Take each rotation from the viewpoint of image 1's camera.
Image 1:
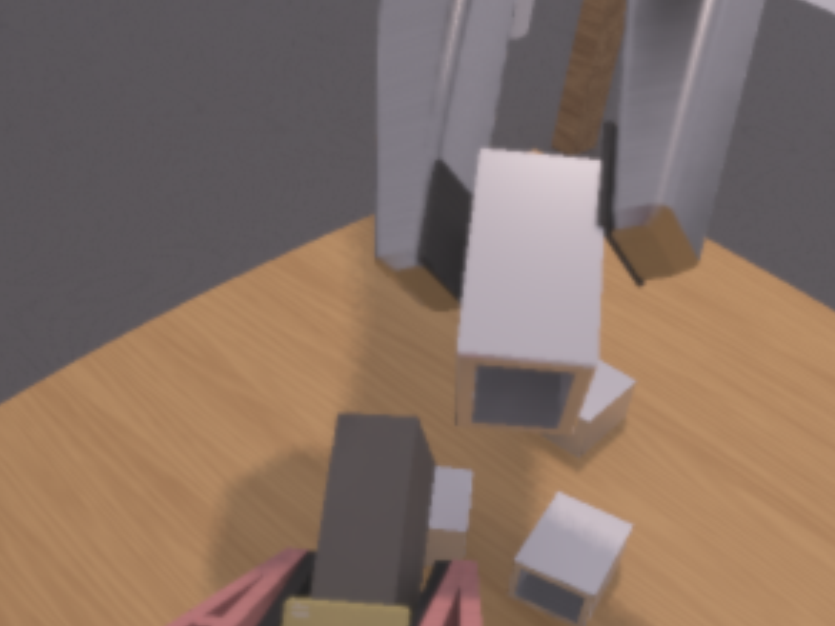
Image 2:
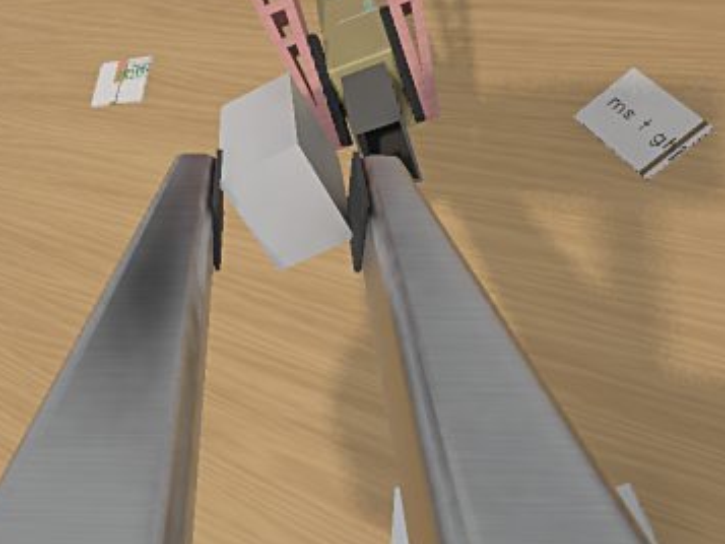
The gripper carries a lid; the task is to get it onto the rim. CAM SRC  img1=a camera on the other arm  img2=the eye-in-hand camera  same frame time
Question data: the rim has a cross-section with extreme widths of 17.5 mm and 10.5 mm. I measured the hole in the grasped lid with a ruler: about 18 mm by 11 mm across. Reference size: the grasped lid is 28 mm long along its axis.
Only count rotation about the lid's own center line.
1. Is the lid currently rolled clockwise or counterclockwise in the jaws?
clockwise

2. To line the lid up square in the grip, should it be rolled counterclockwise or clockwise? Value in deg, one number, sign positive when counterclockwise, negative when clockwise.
30
